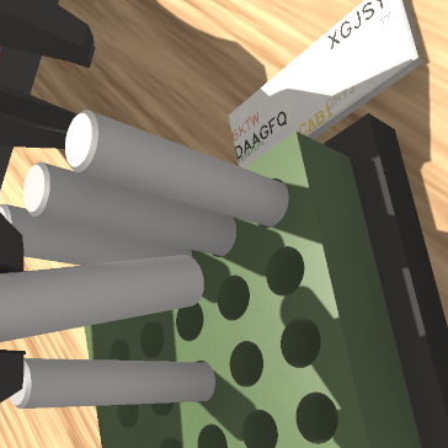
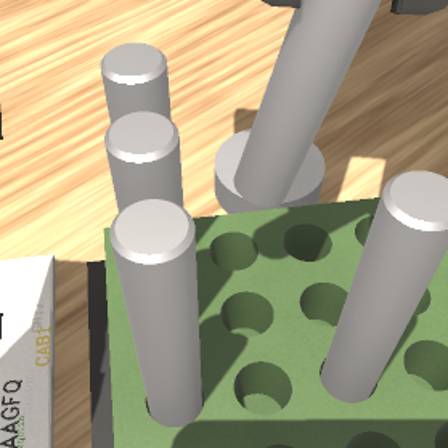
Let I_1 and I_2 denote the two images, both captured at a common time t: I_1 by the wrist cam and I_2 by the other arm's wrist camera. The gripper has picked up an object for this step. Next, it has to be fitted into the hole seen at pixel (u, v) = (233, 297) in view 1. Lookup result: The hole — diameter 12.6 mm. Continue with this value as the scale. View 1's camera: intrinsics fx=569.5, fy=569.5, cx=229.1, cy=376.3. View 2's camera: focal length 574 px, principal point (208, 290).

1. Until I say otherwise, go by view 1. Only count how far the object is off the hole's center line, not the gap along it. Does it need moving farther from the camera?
Yes.

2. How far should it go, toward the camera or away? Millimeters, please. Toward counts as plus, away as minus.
-13.1 mm

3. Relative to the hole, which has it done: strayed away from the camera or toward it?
toward

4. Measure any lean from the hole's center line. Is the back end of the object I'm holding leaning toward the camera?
Yes.

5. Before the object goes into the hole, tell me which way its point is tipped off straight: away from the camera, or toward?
Away

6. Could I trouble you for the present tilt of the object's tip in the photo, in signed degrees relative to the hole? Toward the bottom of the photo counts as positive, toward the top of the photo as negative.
-13°

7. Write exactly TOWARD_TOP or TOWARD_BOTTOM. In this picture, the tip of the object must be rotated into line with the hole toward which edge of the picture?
TOWARD_BOTTOM

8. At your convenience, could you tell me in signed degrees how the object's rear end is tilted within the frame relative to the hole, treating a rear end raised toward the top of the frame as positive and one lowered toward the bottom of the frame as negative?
-13°

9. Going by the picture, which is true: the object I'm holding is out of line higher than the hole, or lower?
higher

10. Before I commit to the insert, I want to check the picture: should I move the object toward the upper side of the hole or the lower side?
Move it toward the lower side in the picture.

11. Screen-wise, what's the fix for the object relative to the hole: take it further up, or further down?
Take it further down on the screen.
